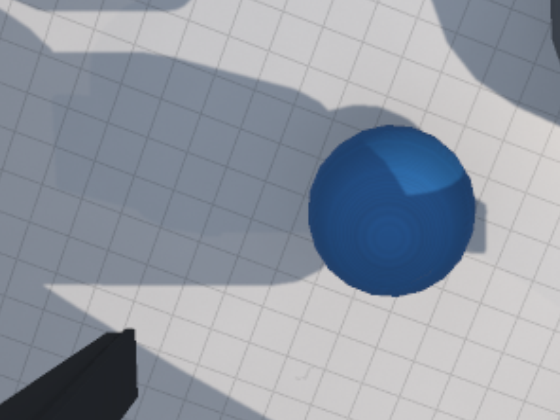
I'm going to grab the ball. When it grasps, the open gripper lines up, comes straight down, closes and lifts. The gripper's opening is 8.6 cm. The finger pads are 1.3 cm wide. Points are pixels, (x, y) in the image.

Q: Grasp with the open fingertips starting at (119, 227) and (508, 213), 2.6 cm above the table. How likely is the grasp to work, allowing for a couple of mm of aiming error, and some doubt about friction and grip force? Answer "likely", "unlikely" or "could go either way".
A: could go either way
